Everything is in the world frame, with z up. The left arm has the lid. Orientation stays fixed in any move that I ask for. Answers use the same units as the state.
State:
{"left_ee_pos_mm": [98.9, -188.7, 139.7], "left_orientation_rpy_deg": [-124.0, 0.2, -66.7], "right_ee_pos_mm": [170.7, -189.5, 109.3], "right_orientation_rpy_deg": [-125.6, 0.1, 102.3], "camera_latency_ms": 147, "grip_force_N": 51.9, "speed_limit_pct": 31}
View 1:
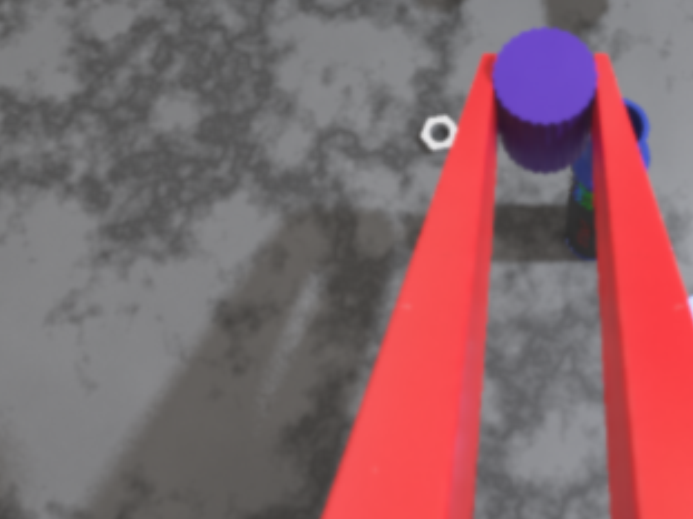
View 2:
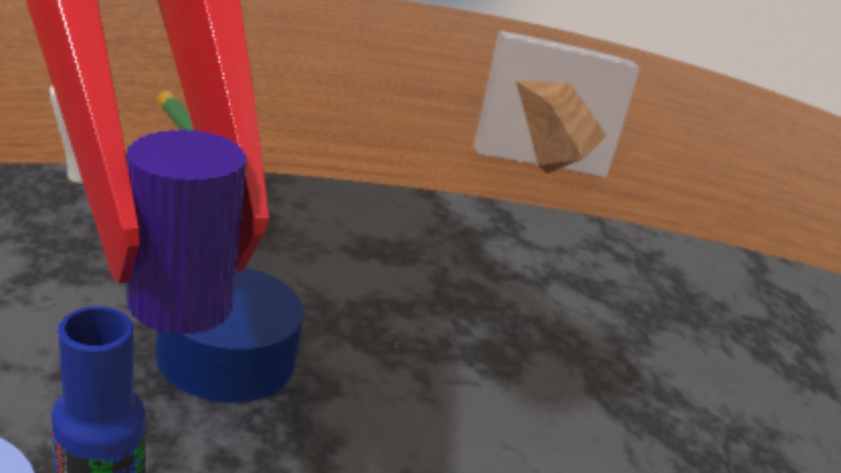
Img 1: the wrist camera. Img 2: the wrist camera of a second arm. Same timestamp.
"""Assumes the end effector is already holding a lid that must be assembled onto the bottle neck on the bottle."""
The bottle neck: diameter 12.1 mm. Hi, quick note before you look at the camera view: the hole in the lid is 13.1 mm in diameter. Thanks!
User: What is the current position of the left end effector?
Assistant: [98.9, -188.7, 139.7]

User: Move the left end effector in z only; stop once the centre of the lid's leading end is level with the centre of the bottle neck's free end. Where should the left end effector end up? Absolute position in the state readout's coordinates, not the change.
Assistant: [98.9, -188.7, 137.9]

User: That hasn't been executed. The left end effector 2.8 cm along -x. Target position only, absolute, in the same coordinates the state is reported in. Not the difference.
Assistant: [70.9, -188.7, 139.7]
